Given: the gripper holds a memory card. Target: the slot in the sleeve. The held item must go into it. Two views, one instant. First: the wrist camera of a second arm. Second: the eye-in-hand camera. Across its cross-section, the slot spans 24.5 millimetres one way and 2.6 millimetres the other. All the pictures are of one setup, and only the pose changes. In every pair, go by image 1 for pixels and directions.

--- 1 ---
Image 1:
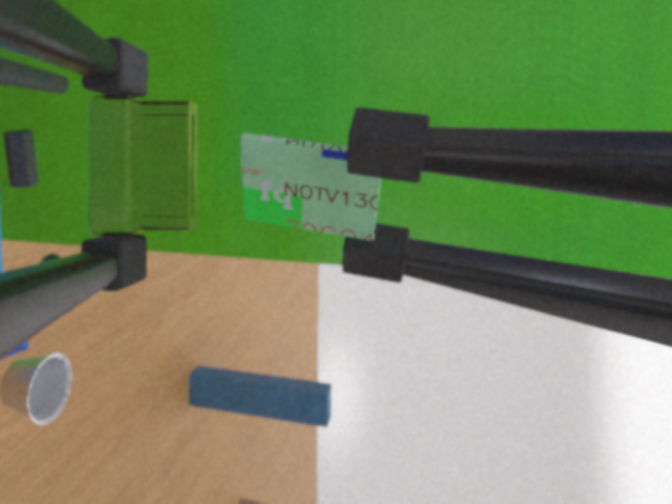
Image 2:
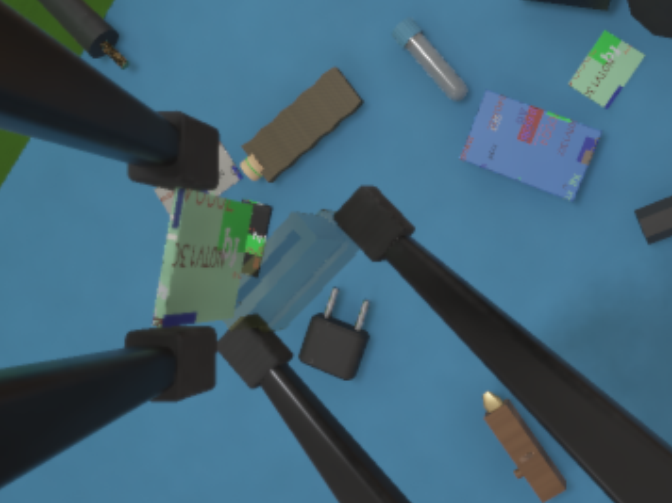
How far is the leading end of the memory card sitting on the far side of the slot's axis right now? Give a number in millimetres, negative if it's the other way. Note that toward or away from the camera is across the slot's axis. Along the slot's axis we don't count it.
0.5
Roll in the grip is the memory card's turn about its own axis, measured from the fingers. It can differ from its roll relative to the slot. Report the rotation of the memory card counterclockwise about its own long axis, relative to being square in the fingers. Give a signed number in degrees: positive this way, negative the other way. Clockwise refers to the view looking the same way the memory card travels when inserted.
-10
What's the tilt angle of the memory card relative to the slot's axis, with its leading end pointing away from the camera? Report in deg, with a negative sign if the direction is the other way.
7
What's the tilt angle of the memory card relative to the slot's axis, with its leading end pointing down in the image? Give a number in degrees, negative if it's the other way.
-8
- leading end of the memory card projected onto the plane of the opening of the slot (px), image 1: [193, 177]

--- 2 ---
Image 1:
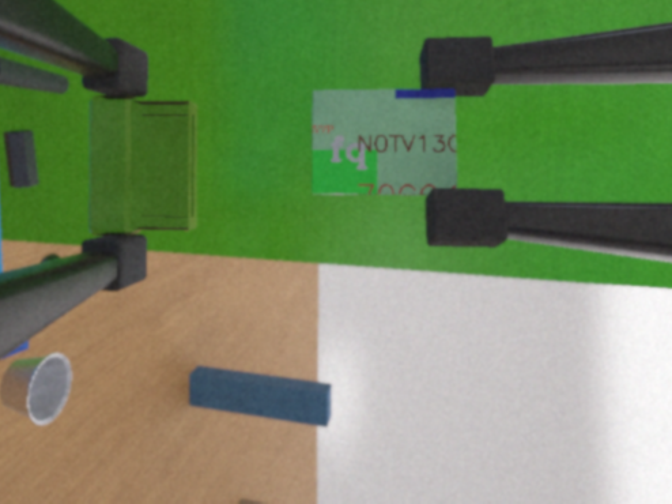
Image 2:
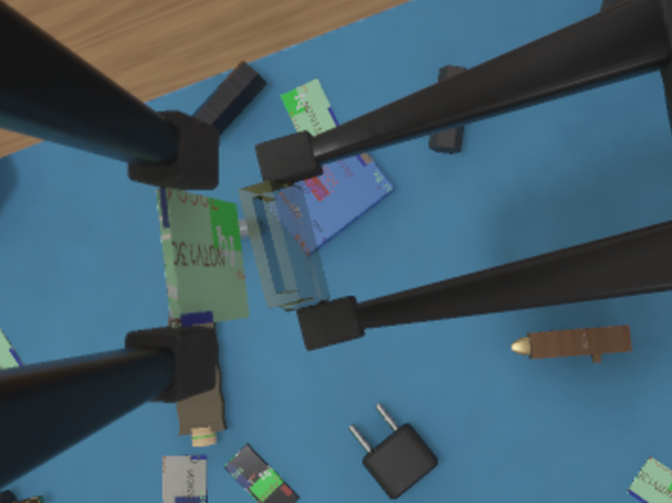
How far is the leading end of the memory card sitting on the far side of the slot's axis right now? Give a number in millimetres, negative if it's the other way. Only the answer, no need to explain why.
-2.0
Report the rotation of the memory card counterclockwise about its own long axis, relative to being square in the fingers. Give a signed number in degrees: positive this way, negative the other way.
8
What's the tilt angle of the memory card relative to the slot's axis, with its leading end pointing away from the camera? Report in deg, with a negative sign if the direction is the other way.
0
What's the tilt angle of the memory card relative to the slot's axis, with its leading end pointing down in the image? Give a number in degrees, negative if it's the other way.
0
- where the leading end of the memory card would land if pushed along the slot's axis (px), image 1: [190, 142]

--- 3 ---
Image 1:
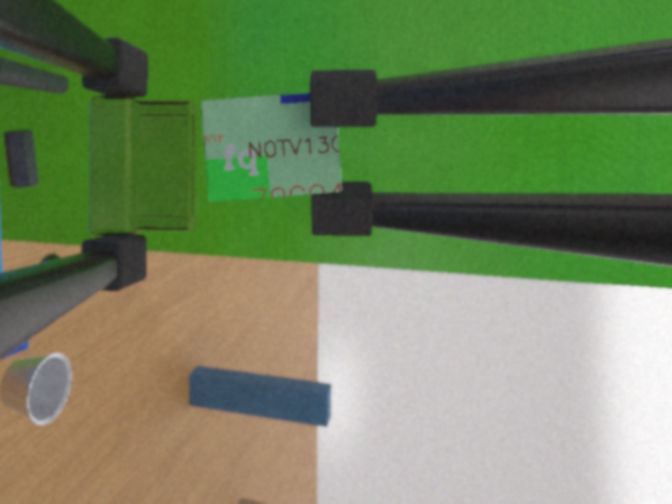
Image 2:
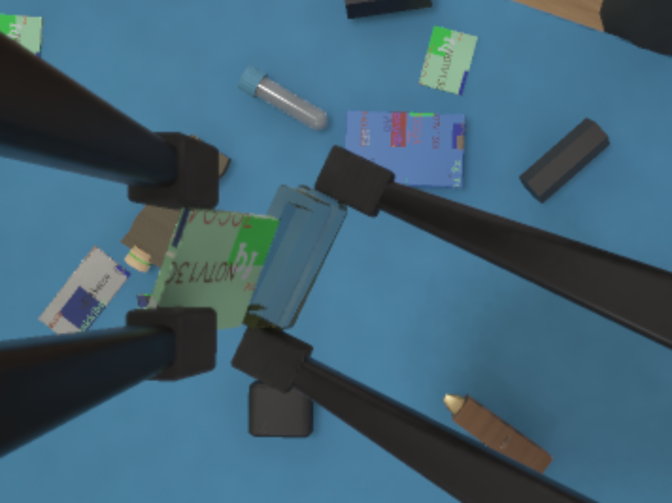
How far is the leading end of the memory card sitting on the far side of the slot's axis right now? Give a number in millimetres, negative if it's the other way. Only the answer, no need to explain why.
-0.1
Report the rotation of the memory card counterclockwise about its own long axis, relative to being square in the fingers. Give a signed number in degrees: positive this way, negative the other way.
-22
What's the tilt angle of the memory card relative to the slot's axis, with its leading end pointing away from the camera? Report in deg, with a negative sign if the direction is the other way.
-8
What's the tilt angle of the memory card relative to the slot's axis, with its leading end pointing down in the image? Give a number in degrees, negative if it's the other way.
4
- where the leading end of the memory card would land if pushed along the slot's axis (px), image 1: [192, 151]

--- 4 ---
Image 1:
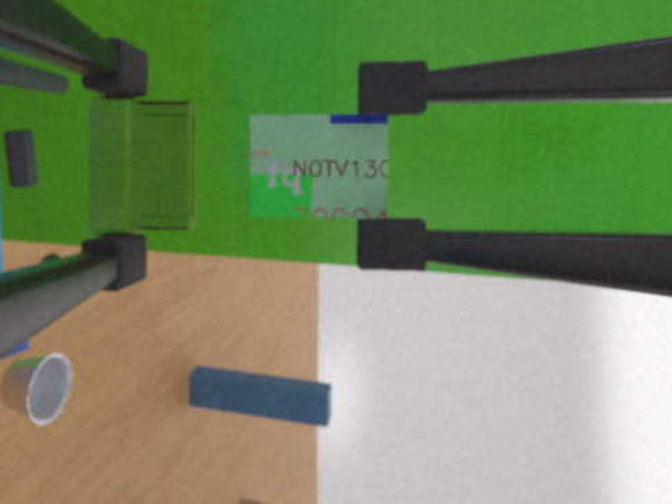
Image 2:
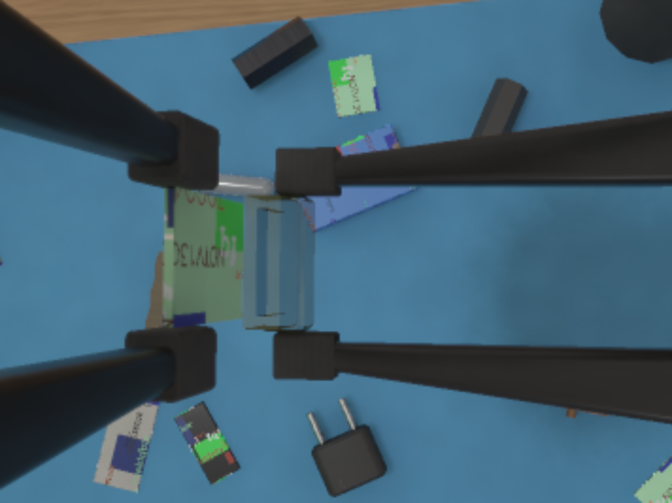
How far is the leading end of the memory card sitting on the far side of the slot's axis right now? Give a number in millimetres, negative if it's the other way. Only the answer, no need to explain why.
0.0
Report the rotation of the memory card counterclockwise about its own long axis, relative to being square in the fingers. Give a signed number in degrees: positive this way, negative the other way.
0
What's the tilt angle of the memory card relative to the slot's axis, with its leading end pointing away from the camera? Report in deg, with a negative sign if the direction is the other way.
0
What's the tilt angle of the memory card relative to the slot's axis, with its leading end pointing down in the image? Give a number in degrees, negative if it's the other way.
0
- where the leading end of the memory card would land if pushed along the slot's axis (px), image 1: [192, 165]
